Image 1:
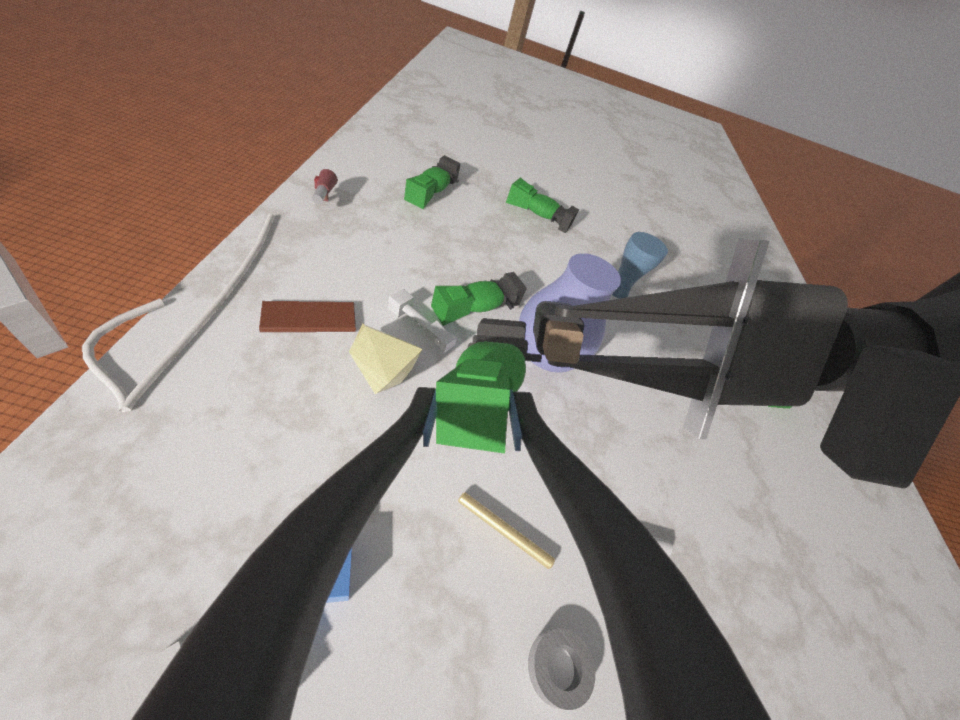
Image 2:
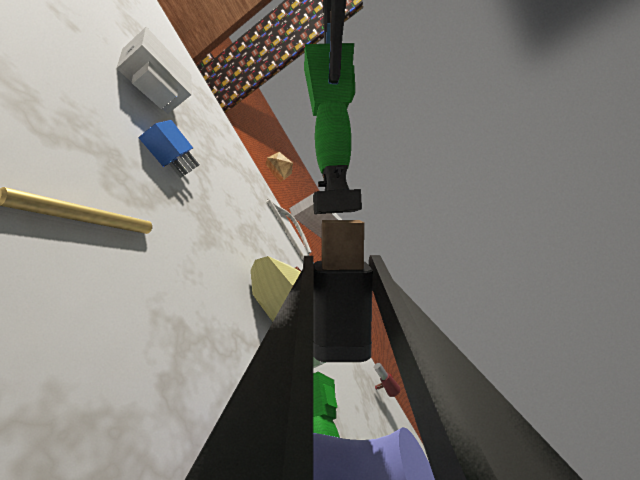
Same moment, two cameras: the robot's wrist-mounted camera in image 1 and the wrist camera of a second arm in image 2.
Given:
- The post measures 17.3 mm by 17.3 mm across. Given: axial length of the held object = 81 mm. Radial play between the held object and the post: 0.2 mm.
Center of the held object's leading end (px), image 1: (502, 341)
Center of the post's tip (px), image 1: (564, 346)
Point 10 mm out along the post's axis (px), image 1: (566, 352)
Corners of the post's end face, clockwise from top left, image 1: (549, 328), (584, 332), (578, 364), (544, 360)
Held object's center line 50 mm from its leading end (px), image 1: (486, 380)
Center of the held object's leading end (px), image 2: (336, 212)
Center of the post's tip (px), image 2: (342, 221)
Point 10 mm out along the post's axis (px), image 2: (342, 197)
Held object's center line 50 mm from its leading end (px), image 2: (331, 116)
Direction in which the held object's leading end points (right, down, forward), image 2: [0.06, 1.00, 0.03]
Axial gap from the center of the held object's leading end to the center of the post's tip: 2.6 mm
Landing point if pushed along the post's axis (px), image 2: (336, 217)
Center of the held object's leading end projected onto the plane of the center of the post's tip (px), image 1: (502, 339)
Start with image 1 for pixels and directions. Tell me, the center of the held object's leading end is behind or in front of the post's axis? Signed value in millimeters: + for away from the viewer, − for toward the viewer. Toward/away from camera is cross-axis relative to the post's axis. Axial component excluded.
-9.1
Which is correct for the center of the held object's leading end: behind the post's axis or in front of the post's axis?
In front
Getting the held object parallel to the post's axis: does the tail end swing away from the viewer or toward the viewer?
Toward
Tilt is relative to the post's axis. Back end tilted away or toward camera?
away
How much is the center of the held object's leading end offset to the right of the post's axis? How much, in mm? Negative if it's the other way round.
-30.7
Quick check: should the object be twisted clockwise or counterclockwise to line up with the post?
clockwise
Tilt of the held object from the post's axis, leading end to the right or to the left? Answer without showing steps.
Right
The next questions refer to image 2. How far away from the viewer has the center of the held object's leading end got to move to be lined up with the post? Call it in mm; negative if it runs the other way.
-31.9
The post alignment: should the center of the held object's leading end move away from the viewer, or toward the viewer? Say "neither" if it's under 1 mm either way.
Toward
